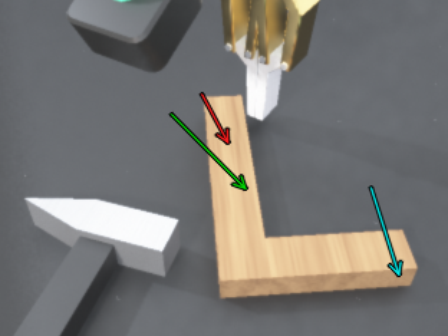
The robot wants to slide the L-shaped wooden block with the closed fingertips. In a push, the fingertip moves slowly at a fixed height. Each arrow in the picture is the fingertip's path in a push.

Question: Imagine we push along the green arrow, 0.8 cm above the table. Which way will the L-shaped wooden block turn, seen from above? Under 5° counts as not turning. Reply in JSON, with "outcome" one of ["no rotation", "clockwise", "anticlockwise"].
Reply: {"outcome": "clockwise"}
